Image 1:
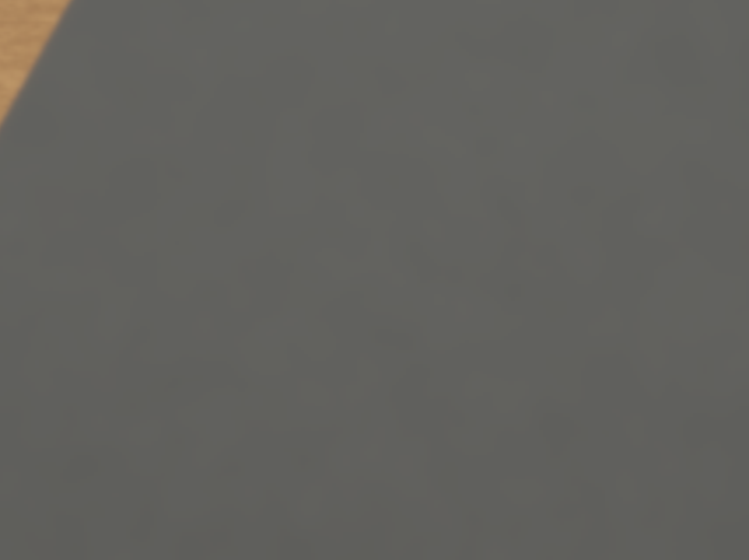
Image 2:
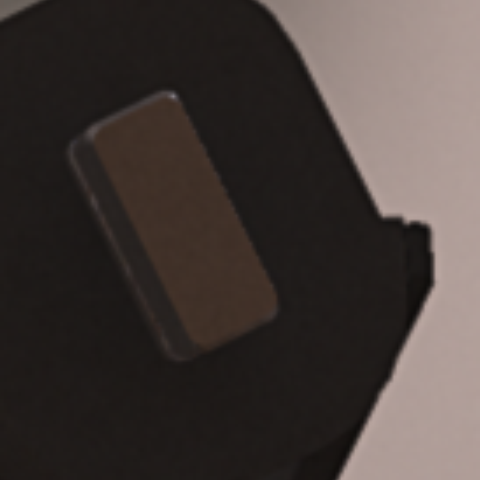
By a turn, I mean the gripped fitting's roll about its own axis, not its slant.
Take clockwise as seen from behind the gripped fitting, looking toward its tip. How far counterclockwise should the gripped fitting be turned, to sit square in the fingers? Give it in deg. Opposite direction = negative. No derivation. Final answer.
29
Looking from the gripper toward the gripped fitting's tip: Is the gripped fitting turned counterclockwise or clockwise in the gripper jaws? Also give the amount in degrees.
clockwise, 29 degrees
